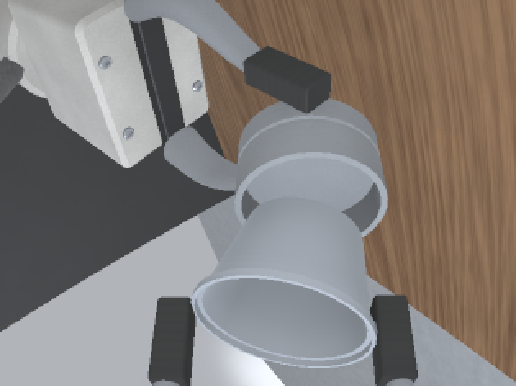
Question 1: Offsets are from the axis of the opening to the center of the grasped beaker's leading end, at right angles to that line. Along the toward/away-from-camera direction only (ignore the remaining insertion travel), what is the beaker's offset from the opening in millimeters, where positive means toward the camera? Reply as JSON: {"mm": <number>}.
{"mm": -7}
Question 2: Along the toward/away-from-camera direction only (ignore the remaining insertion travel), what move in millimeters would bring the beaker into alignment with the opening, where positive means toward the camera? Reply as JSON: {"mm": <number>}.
{"mm": 7}
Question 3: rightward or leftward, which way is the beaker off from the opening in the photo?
leftward
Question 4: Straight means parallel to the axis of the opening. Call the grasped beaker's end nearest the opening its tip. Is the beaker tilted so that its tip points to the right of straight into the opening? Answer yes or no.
yes
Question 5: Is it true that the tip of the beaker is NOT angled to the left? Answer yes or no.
yes
